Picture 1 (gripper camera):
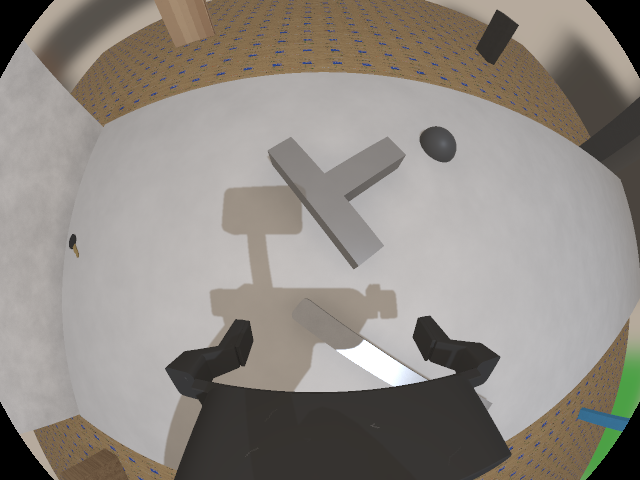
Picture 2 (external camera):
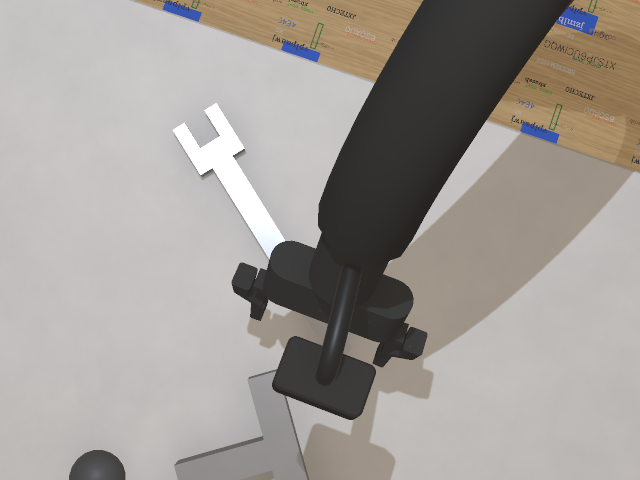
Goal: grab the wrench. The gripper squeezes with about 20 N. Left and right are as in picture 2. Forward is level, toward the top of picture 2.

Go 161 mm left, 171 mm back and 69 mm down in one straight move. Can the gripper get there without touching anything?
No.
